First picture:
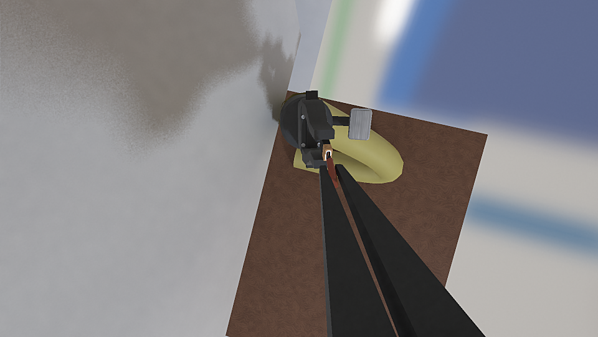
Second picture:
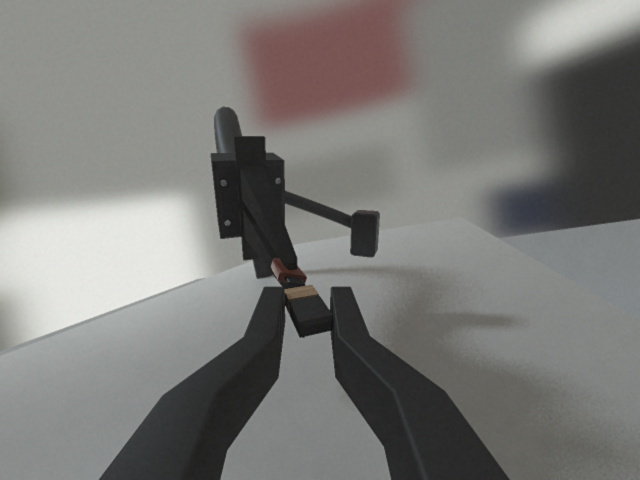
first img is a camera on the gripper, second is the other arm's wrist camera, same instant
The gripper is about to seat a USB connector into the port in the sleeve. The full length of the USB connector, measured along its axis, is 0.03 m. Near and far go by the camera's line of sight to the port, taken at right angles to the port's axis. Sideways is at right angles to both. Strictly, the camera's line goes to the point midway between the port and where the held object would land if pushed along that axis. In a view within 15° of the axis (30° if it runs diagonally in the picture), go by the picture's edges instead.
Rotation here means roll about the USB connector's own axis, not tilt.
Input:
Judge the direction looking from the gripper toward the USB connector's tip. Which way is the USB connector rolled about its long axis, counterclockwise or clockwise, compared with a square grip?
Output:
Counterclockwise
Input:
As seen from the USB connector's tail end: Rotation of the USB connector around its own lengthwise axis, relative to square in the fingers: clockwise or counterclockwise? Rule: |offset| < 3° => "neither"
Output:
Counterclockwise
